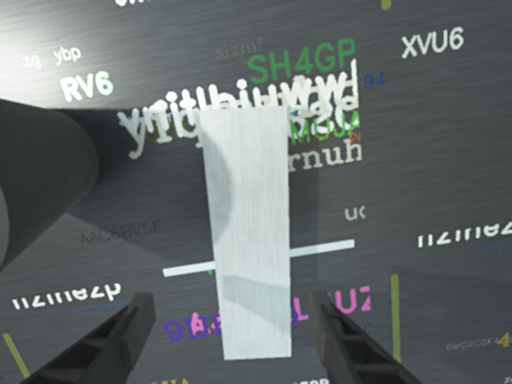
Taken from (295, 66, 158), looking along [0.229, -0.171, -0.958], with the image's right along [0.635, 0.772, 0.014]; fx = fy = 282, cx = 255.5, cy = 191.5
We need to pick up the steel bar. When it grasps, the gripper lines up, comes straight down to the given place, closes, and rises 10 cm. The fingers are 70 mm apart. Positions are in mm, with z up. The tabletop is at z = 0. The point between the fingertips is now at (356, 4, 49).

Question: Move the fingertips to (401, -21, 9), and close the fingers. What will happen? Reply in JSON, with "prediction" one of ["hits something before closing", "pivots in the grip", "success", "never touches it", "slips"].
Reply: {"prediction": "pivots in the grip"}

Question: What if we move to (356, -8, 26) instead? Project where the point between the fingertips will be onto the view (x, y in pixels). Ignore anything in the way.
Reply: (218, 288)

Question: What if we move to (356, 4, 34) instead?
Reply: (233, 285)
